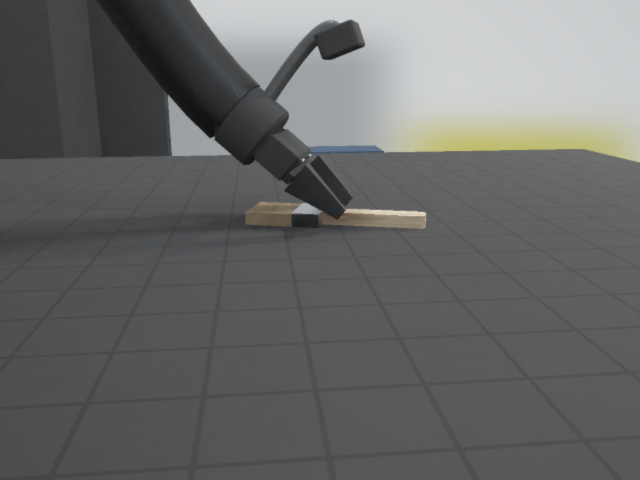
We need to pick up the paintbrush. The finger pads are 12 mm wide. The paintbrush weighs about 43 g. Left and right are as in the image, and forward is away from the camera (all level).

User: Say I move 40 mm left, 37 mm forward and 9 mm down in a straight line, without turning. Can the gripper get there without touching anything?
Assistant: No
